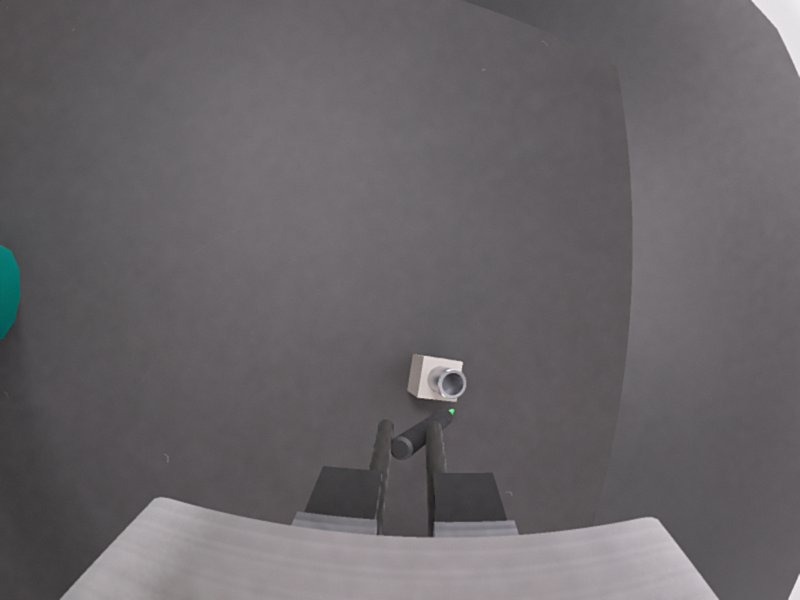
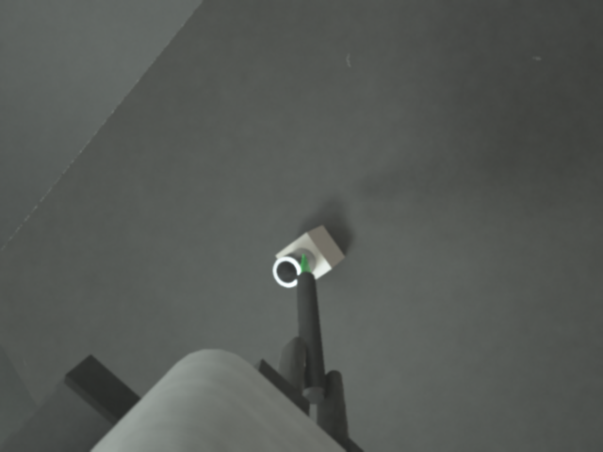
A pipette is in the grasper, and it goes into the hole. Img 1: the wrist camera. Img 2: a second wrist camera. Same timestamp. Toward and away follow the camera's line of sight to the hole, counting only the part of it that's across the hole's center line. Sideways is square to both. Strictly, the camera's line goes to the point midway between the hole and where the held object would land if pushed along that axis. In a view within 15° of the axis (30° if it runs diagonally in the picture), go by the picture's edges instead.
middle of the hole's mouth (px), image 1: (452, 384)
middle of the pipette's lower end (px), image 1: (452, 410)
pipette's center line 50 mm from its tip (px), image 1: (420, 434)
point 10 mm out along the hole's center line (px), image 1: (460, 386)
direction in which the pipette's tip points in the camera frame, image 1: [0.36, 0.10, 0.93]
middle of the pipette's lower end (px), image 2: (304, 254)
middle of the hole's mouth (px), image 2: (286, 272)
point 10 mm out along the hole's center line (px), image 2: (277, 278)
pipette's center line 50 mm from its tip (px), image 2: (310, 342)
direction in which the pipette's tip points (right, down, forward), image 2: [-0.04, -0.52, 0.85]
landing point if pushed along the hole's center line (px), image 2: (304, 254)
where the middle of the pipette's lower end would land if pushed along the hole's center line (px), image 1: (452, 410)
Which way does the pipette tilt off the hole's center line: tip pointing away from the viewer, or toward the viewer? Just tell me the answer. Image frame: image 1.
away
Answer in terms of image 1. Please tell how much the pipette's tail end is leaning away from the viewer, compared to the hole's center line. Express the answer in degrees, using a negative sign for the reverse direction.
-30
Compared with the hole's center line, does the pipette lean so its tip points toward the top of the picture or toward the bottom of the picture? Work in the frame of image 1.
up
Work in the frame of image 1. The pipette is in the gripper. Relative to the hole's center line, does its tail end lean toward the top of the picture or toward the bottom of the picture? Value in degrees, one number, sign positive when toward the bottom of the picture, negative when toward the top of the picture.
13
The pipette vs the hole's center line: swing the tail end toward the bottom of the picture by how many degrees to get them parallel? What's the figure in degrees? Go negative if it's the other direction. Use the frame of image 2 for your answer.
-22
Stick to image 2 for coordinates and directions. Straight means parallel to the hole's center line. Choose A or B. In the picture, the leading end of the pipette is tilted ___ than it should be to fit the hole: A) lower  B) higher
B
